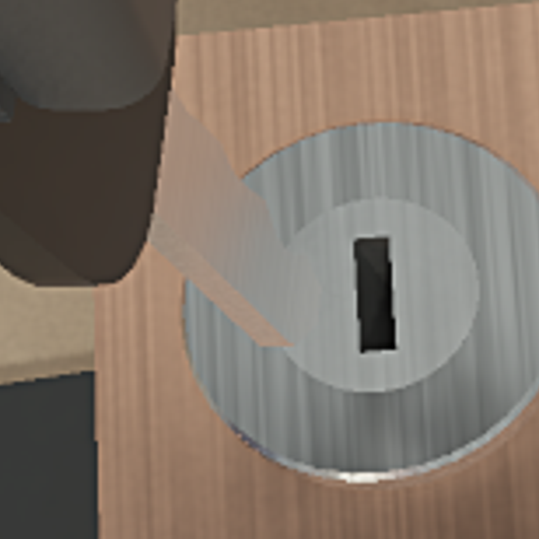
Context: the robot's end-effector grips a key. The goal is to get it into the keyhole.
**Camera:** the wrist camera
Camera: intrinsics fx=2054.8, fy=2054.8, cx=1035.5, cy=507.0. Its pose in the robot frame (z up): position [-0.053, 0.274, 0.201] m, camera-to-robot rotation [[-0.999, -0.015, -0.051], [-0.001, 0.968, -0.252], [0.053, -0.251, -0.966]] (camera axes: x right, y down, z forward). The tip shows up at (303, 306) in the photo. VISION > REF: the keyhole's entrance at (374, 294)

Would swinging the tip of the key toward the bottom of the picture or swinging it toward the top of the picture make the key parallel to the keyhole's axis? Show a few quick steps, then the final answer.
Tip at (303, 306)
20 mm back along its center line: (161, 159)
If it were straight, that would be at (192, 174)
The difference has a component of 14.5 px toward the top of the picture
At about 17.84 px/mm, that's 14.5 / 17.84 = 0.8 mm
Its top leans asin(0.8 / 20) = 2° that way, so its tip points toward the bottom of the picture
=> up
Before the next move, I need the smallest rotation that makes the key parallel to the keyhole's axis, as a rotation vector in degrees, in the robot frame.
[-2, -5, 0]
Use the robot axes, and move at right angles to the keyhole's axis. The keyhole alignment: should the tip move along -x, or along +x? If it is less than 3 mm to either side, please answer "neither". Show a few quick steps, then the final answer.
Move right ≈ 1.7 mm, along [-1.00, 0.00, 0.00]
Move toward the bottom of the picture ≈ -4.3 mm, along [0.00, 1.00, 0.00]
x: 1.7 × -1.0 + -4.3 × 0.0 = -1.7 mm
=> neither
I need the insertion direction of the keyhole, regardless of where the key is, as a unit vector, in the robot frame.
[0.00, 0.00, -1.00]
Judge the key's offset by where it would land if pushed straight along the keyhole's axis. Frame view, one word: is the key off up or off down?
down
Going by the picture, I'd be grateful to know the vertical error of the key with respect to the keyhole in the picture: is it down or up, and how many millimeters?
Down, 4.3 mm
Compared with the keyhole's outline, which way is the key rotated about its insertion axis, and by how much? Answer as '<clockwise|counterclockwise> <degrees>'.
clockwise 8
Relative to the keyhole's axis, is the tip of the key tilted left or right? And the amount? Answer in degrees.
right, 5 degrees
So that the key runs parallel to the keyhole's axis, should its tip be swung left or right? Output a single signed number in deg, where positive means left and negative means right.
5
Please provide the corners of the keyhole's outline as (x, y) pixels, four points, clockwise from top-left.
(353, 239), (389, 235), (396, 349), (359, 353)
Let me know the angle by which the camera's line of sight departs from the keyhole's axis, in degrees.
25 degrees
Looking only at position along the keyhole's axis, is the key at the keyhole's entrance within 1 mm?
no
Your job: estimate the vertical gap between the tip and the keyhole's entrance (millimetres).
9.1 mm
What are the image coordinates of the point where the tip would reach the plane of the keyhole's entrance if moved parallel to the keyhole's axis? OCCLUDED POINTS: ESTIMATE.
(344, 354)
